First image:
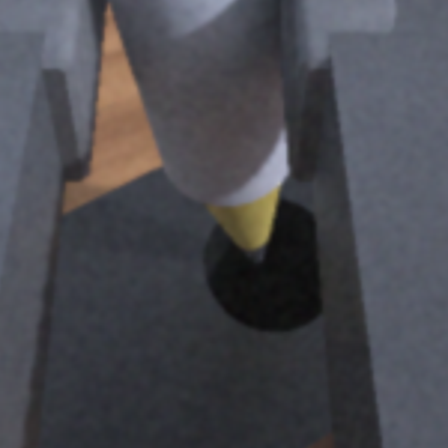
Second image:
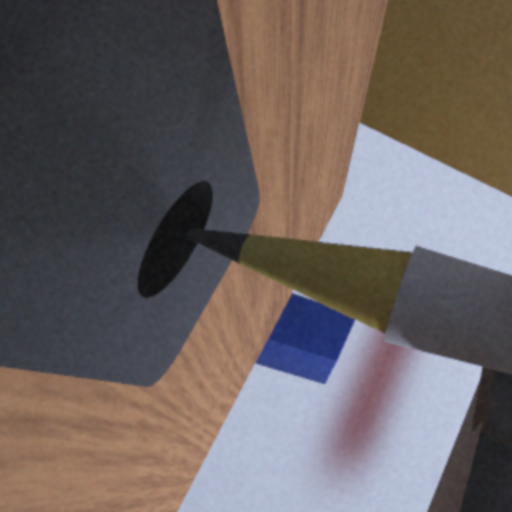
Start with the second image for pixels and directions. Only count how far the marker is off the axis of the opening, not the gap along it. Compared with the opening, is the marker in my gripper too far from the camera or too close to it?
It's too close to the camera.
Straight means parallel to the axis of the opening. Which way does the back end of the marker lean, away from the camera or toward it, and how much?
Toward the camera, 6 degrees.
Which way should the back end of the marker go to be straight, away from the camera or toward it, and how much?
Away from the camera, 6 degrees.
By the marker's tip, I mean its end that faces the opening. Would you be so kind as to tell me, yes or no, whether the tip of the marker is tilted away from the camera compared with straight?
Yes
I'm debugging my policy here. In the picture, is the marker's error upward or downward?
Upward
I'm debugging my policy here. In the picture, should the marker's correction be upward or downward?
Downward
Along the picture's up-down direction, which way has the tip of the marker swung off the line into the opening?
Downward
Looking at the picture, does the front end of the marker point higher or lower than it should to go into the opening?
lower
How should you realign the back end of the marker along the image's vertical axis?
Tilt it down
